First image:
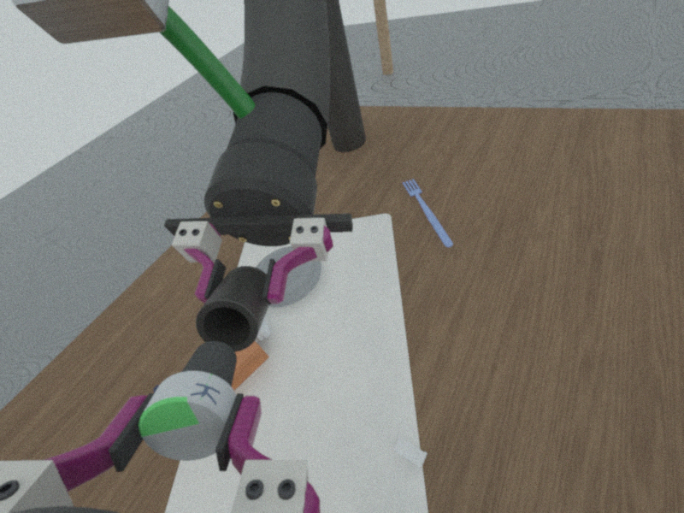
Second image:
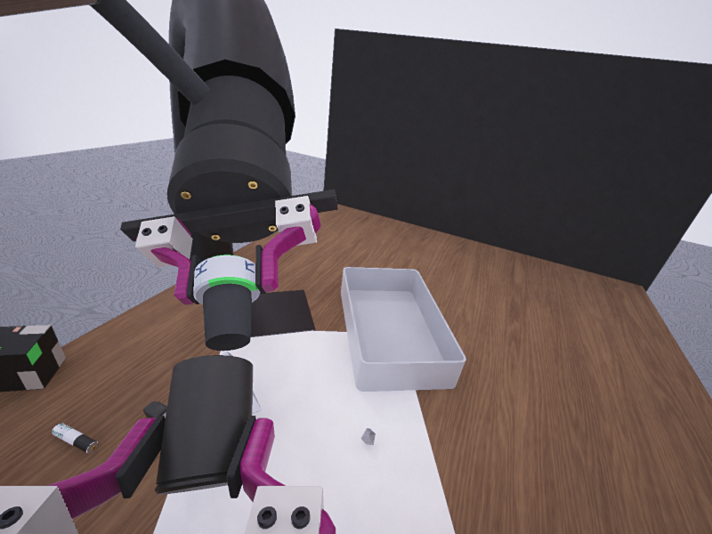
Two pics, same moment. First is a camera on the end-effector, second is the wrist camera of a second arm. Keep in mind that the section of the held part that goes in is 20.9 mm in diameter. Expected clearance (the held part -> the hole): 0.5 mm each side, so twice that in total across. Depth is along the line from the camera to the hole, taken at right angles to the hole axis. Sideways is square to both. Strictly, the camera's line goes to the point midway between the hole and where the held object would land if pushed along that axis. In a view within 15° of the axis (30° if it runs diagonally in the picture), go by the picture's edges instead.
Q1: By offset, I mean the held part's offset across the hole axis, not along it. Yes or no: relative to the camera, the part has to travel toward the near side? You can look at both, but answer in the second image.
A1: Yes

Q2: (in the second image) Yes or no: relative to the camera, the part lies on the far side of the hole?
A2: Yes

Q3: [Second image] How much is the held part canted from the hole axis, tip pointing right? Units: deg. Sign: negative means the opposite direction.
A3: 3.7

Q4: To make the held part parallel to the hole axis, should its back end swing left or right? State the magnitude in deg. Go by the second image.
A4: right, 3.7 degrees
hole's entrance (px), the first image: x=226, y=327
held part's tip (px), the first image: x=215, y=358
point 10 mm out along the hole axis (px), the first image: x=219, y=340
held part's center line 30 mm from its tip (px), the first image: x=191, y=415
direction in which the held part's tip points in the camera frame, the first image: [-0.08, -0.38, 0.92]
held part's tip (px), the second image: x=228, y=342
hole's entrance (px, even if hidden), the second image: x=214, y=367
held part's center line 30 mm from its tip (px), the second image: x=227, y=283
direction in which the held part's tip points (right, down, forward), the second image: [0.21, 0.82, -0.53]
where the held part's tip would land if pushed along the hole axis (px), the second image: x=226, y=371
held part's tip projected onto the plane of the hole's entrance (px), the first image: x=225, y=340

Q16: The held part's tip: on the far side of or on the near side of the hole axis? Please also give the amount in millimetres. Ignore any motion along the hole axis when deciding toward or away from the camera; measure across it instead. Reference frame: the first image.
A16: far side, 7 mm
